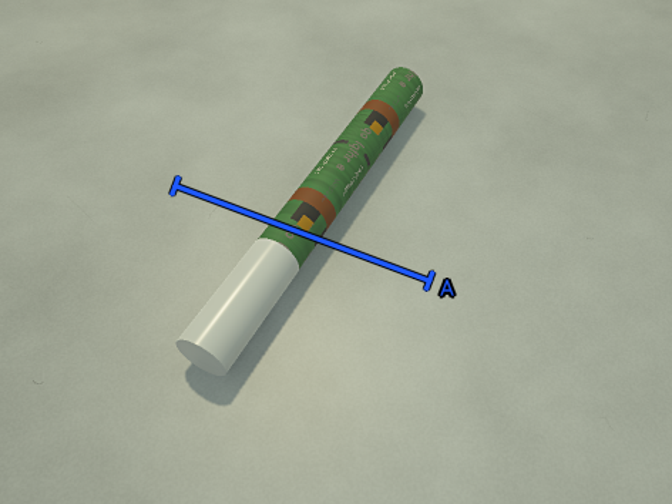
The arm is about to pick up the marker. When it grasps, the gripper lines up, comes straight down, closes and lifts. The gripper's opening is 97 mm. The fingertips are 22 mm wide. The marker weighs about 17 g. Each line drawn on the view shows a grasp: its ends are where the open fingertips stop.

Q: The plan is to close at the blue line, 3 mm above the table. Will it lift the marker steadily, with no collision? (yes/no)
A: yes
